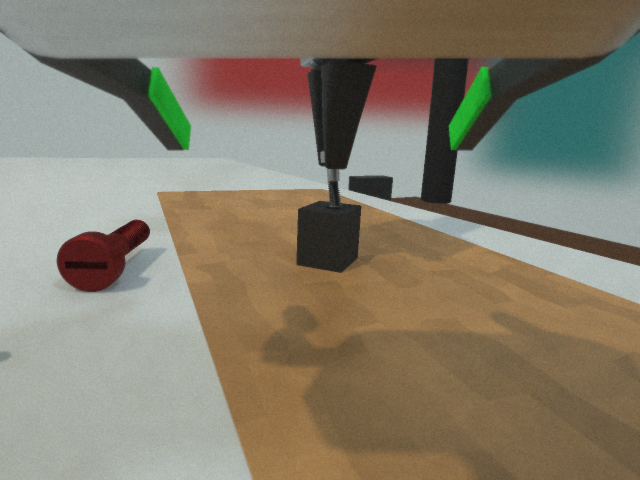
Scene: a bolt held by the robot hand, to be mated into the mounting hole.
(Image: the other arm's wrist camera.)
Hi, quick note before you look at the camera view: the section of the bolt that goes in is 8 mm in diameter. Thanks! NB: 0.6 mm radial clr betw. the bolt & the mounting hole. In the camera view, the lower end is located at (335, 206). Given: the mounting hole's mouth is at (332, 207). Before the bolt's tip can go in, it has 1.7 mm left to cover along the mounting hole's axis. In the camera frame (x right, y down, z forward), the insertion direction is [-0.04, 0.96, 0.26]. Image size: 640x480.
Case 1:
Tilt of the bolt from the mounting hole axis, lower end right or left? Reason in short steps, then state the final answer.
Lower end at (335, 206)
20 mm back along its center line: (333, 175)
If it were straight, that would be at (337, 175)
The difference has a component of 4.0 px left
At about 1.59 px/mm, that's 4.0 / 1.59 = 2.5 mm
Its rear end leans asin(2.5 / 20) = 7° that way, so its lower end points right
So: Right
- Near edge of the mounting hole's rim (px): (332, 209)
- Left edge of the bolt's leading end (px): (329, 207)
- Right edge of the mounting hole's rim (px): (339, 208)
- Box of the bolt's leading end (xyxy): [329, 206, 341, 207]
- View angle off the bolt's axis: 84 deg
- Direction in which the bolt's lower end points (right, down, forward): [0.08, 0.98, 0.18]
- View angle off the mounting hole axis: 79 deg
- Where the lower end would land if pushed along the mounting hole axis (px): (335, 209)
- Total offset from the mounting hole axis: 5.5 mm
